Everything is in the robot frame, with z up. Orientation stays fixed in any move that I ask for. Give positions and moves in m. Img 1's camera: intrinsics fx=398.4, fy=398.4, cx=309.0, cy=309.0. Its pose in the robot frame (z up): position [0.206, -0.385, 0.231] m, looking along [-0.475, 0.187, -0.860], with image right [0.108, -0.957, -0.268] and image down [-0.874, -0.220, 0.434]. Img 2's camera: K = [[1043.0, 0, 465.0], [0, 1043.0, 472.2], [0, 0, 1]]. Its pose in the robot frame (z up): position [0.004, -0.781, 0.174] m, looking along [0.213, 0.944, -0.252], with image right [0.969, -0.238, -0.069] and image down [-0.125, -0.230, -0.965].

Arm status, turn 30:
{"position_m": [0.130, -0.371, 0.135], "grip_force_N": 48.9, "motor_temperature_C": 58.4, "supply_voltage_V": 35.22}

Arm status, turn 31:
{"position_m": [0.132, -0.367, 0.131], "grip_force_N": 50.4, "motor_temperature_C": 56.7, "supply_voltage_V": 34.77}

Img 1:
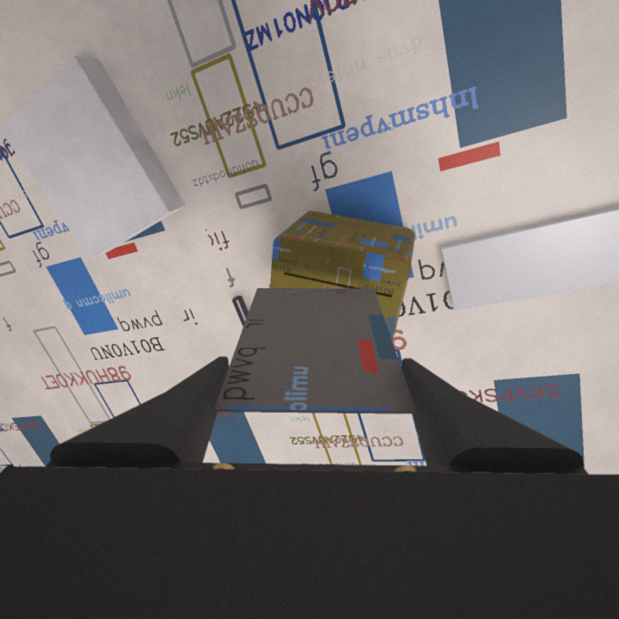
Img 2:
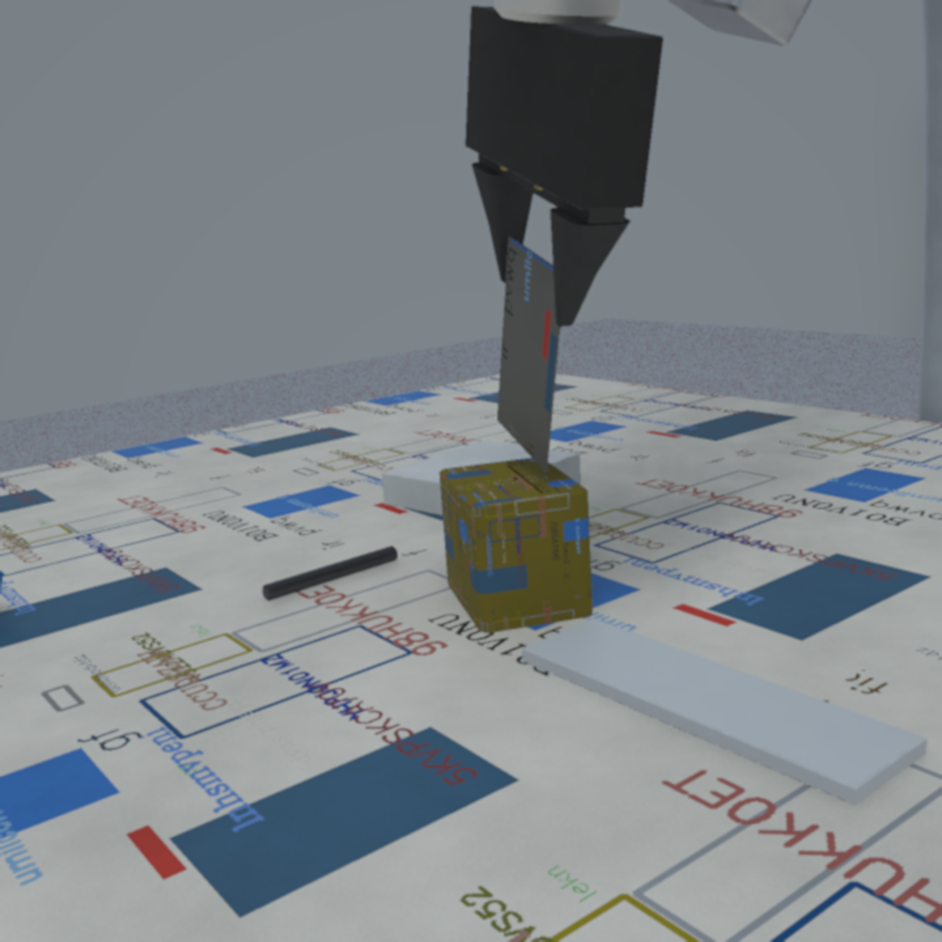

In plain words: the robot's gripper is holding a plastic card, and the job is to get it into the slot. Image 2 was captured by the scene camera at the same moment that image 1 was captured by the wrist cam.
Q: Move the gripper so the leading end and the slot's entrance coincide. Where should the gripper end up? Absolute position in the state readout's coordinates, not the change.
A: [0.131, -0.374, 0.118]
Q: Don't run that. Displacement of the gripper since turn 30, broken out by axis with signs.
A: [0.002, 0.004, -0.004]
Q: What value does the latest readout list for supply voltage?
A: 34.77 V
